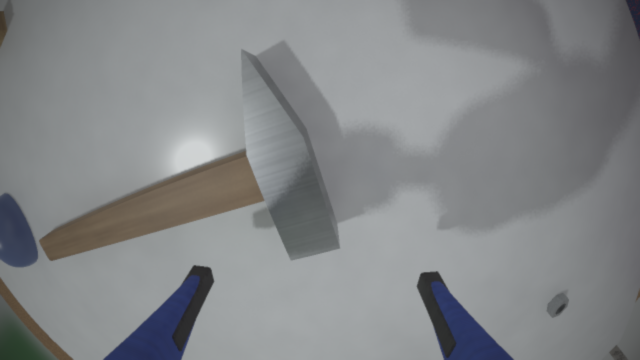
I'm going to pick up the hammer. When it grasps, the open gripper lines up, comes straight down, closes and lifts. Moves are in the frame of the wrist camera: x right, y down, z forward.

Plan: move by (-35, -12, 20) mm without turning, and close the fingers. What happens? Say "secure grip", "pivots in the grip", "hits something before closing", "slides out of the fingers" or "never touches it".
hits something before closing
